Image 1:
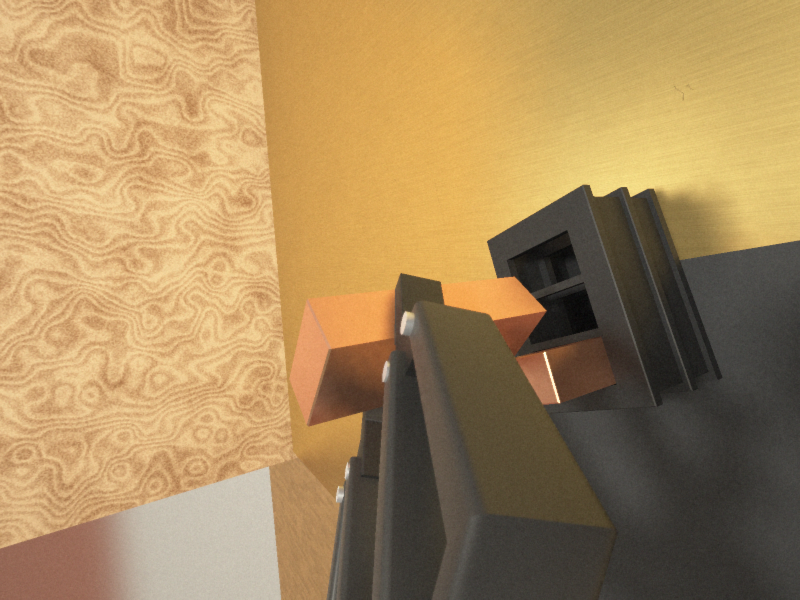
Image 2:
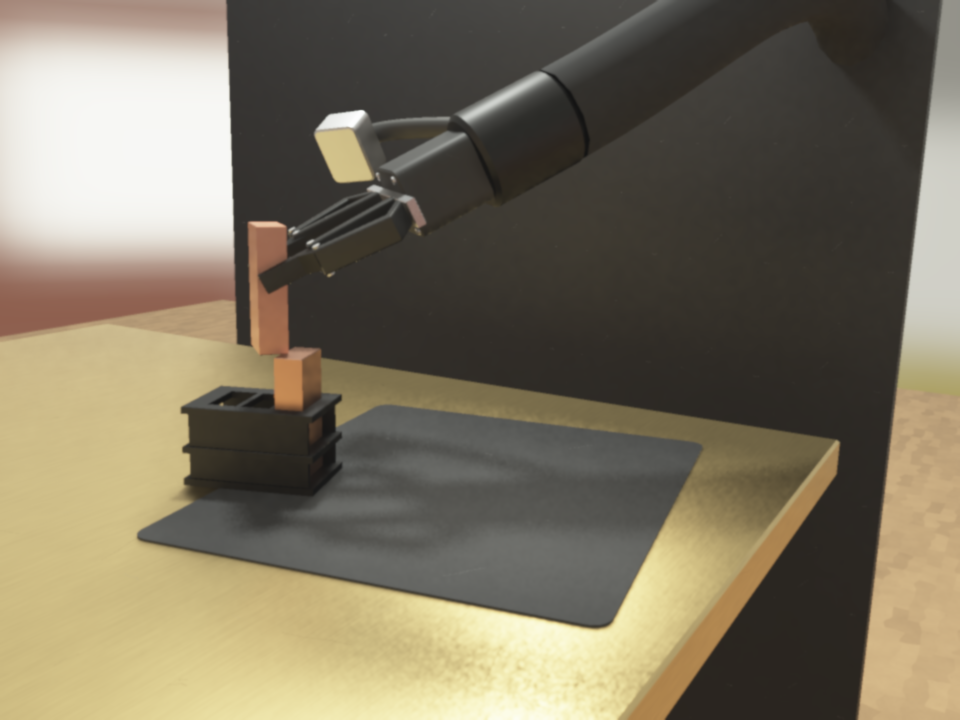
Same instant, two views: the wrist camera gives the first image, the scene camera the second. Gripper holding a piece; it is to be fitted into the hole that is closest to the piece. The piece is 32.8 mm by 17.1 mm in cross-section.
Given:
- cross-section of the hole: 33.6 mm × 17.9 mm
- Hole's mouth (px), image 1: [555, 315]
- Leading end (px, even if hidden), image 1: [508, 327]
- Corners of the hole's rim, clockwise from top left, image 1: [519, 305], [583, 281], [598, 328], [531, 344]
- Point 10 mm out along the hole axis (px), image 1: [538, 318]
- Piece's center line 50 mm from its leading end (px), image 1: [388, 350]
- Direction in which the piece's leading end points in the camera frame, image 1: [0.85, -0.10, 0.52]
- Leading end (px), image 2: [269, 349]
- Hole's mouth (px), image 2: [266, 400]
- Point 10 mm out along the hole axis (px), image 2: [265, 384]
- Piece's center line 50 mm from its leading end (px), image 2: [267, 266]
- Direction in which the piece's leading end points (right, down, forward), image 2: [-0.02, 0.98, 0.21]
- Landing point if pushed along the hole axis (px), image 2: [270, 399]
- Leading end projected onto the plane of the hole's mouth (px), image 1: [565, 316]

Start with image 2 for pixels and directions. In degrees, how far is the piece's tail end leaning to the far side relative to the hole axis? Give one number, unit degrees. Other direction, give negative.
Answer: 0

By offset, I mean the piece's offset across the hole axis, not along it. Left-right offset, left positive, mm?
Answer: -3 mm

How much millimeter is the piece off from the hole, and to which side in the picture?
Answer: 3 mm to the right

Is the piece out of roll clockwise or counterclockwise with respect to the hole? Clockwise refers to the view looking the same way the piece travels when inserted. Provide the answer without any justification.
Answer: Counterclockwise

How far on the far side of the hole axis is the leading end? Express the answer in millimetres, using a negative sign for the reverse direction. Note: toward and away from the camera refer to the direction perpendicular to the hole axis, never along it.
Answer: 3
